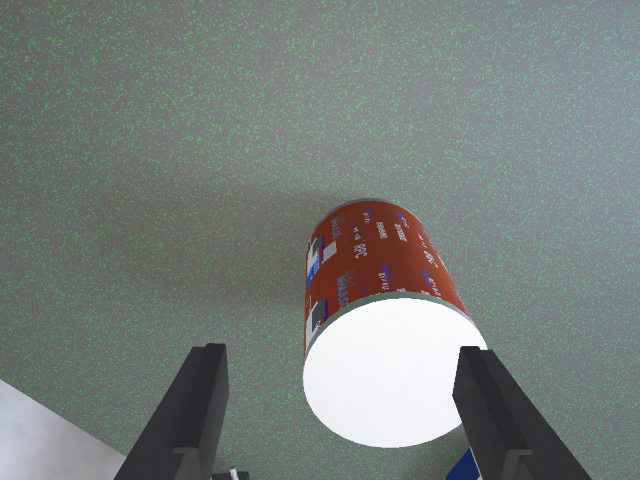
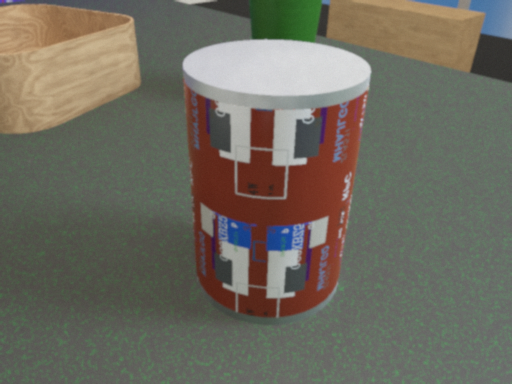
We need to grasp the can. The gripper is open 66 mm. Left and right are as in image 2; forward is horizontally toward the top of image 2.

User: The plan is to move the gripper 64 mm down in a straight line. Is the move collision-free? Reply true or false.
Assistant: false
